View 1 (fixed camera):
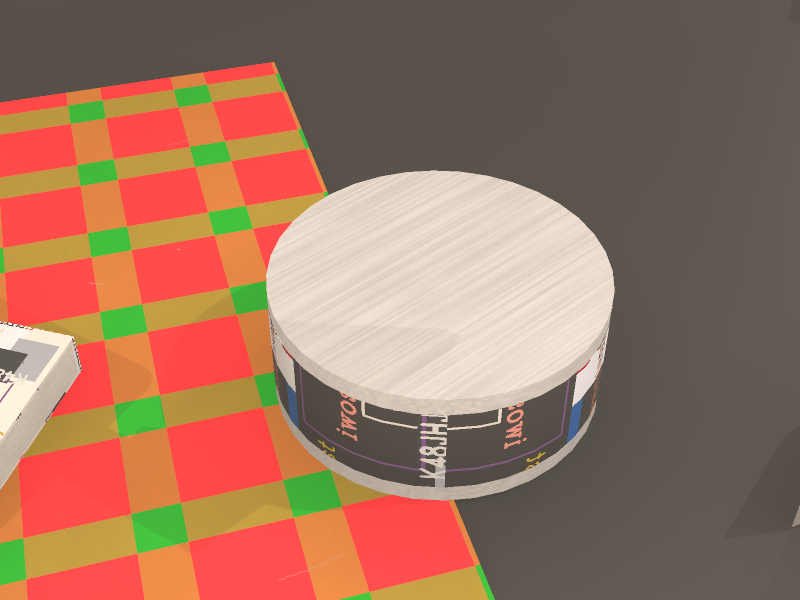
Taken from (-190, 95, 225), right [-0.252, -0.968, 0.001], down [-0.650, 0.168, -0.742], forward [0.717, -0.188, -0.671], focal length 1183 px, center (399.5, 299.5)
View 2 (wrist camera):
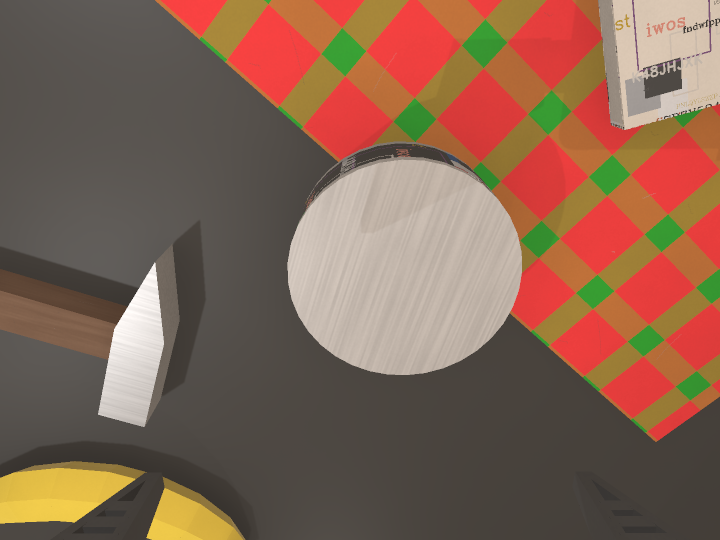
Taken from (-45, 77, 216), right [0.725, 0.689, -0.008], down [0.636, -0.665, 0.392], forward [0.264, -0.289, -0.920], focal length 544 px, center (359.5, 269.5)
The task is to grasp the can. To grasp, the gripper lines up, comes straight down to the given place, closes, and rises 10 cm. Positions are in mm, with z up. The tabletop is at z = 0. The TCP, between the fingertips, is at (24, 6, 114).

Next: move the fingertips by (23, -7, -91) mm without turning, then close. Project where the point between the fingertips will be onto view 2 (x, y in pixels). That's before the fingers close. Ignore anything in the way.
(395, 354)

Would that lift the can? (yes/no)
no
